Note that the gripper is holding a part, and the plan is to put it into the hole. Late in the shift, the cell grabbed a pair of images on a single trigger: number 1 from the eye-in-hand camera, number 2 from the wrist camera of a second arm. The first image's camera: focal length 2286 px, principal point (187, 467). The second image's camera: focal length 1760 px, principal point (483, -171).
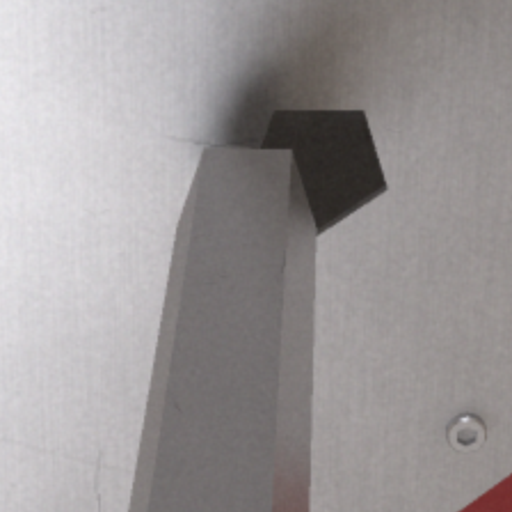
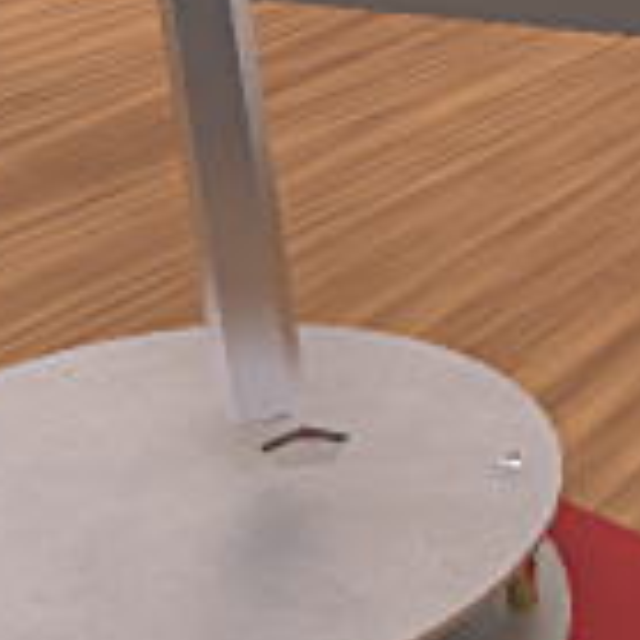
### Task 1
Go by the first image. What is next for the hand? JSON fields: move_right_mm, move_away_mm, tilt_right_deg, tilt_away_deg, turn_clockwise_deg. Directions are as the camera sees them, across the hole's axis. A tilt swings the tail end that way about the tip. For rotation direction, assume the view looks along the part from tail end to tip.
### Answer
{"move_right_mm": 7.5, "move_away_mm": 1.0, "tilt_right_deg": 3, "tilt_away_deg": 2, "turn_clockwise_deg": 0}
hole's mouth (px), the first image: (317, 167)
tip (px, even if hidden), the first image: (247, 202)
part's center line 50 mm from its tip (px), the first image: (225, 422)
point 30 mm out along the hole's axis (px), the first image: (333, 289)
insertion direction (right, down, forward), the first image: [0.00, -0.49, 0.87]
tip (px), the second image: (264, 408)
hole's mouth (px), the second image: (306, 447)
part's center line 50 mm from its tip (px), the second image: (219, 112)
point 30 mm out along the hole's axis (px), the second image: (292, 273)
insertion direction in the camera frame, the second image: [0.06, 0.99, 0.12]
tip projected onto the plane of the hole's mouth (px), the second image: (268, 464)
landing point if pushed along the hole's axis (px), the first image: (245, 166)
